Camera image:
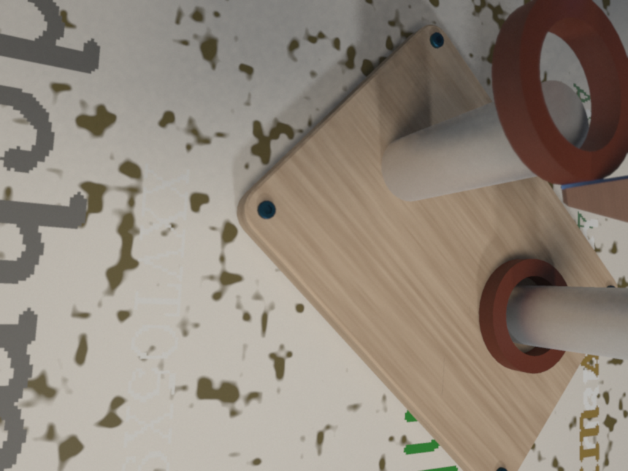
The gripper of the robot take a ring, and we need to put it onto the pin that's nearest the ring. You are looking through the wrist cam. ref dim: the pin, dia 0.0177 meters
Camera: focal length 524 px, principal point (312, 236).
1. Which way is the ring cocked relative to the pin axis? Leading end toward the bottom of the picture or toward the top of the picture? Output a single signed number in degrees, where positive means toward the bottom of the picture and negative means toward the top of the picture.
-1

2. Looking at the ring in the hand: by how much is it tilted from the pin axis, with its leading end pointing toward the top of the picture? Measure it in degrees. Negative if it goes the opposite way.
1

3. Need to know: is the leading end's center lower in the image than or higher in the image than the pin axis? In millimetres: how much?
6 mm higher

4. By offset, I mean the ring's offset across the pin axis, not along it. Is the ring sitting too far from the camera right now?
No

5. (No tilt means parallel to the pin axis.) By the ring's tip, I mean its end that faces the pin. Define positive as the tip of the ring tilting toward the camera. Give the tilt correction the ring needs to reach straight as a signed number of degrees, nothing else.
-4

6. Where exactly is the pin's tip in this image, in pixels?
(559, 125)

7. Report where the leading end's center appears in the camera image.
(553, 94)

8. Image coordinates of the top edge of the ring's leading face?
(529, 3)

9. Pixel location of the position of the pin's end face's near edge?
(528, 135)

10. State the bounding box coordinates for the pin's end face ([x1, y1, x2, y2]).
[526, 80, 589, 170]

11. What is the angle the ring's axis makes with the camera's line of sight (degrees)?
58

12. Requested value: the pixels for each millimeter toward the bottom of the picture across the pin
5.2

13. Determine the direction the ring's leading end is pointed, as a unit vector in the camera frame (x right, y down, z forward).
[-0.51, 0.07, 0.86]

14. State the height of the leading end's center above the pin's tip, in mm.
3

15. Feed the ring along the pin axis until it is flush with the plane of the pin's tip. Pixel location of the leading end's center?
(537, 100)

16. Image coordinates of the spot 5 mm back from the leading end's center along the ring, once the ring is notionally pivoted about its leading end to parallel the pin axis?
(577, 85)
